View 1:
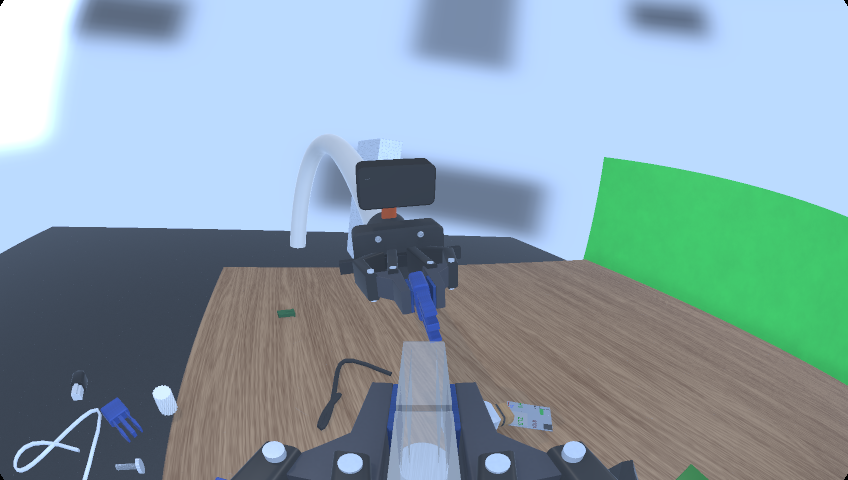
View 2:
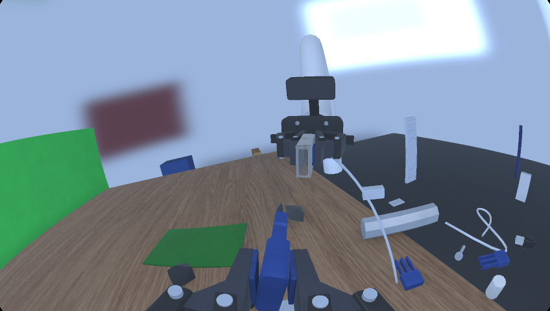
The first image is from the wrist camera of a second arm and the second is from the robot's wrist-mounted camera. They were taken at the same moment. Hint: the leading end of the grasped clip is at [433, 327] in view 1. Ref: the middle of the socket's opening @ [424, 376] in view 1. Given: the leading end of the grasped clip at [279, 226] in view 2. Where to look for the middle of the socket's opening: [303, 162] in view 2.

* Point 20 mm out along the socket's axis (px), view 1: [424, 343]
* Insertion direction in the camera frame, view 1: [0.00, 0.20, -0.98]
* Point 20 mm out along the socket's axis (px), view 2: [299, 172]
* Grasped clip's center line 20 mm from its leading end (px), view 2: [276, 249]
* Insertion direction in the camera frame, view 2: [0.26, -0.30, 0.92]
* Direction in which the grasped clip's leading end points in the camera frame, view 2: [0.08, -0.22, 0.97]
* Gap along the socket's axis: 61.2 mm
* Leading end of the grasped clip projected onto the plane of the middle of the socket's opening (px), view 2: [297, 180]
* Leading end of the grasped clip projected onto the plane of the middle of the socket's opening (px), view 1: [438, 411]
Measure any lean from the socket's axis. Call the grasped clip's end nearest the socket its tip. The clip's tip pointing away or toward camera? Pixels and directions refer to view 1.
away
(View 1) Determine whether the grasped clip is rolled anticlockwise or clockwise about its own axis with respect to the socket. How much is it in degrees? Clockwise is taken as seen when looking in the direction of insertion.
10° clockwise
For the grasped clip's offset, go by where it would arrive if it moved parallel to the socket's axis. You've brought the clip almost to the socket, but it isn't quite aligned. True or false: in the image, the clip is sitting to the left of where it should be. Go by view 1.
False
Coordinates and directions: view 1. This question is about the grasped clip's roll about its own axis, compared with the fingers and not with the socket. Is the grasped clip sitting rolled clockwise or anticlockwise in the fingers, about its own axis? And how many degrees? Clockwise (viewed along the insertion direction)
7° clockwise
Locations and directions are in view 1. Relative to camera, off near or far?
Far
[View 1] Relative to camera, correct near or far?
Near
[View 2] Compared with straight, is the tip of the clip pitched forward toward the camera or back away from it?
The tip is pitched back away from the camera.
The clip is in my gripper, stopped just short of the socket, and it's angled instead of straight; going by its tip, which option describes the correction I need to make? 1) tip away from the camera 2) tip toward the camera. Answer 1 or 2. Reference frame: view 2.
2
